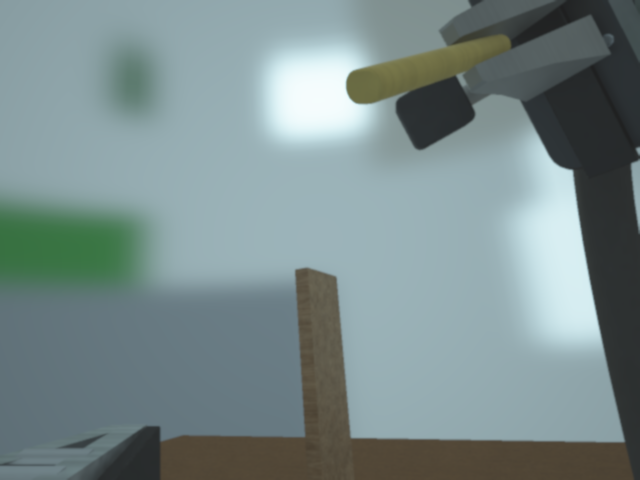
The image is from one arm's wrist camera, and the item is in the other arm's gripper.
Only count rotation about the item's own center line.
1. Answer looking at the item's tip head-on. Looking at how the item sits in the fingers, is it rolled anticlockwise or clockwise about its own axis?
clockwise
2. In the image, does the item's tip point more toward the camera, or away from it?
toward
